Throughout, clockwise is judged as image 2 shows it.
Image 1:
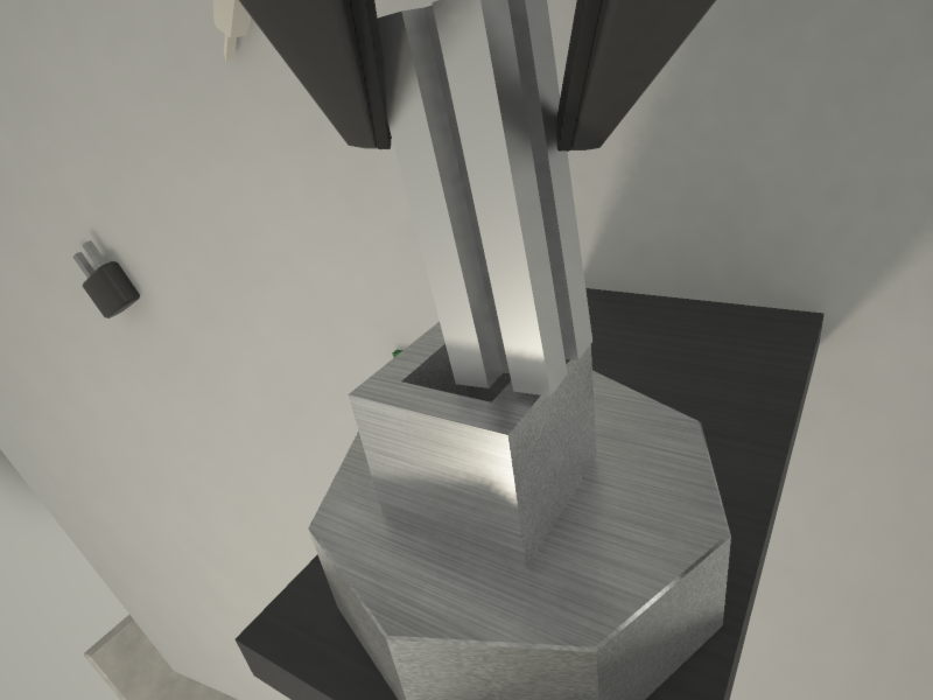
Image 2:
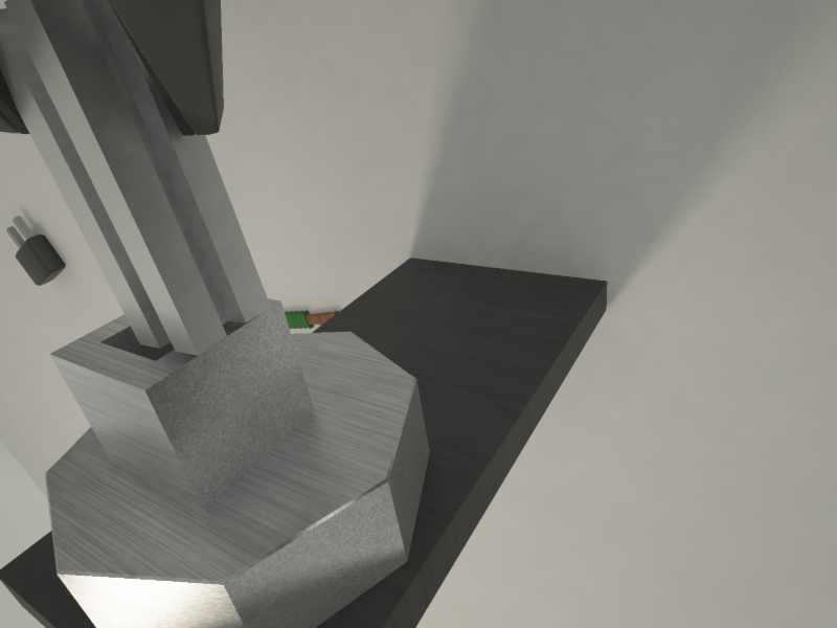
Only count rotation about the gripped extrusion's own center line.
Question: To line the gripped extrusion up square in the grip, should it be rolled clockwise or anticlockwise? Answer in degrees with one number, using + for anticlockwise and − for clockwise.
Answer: 31
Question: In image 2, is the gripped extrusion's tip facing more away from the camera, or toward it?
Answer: Away
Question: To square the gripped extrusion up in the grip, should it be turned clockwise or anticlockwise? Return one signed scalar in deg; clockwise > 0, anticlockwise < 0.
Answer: -31
